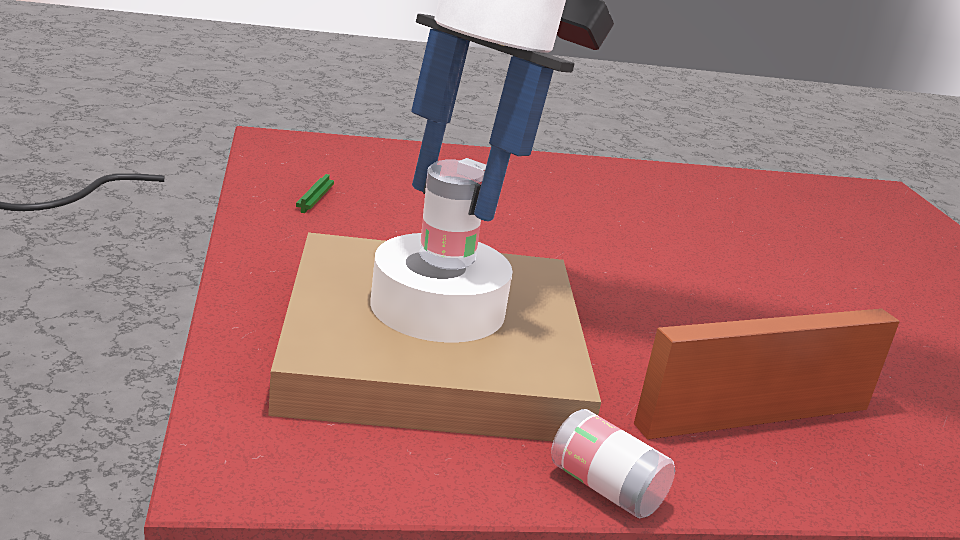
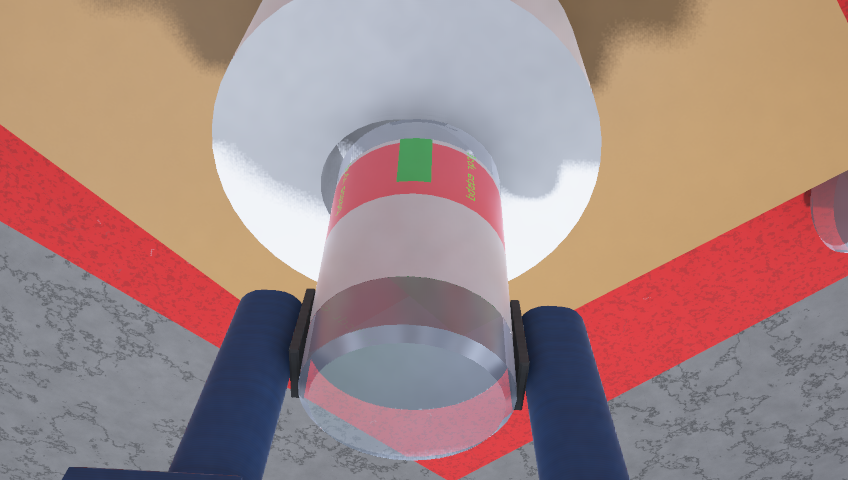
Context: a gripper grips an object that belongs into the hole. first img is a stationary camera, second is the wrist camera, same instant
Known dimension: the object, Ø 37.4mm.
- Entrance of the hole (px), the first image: [435, 264]
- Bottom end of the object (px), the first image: [447, 257]
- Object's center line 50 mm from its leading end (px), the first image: [455, 187]
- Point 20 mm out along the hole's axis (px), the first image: [439, 237]
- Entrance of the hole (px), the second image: [402, 191]
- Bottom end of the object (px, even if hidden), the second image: [418, 182]
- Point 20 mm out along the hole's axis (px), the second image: [398, 243]
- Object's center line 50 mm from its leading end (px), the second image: [409, 349]
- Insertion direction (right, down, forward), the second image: [0.03, -0.64, 0.77]
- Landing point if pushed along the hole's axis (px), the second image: [419, 170]
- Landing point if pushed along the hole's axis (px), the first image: [446, 264]

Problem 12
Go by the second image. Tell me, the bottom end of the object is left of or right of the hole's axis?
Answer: Right

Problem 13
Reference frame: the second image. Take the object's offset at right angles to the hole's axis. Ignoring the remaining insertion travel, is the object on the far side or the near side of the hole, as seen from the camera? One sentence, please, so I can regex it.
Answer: It is on the near side.

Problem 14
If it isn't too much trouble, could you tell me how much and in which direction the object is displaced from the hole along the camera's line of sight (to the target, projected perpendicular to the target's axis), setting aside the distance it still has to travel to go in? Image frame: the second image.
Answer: 6.5 mm toward the camera

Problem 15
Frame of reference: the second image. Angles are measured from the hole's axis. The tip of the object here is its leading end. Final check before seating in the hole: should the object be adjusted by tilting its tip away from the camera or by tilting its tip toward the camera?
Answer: It should be adjusted by tilting its tip 2° away from the camera.

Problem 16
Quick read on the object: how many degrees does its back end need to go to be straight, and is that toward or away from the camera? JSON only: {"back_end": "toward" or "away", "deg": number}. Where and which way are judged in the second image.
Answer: {"back_end": "toward", "deg": 2}
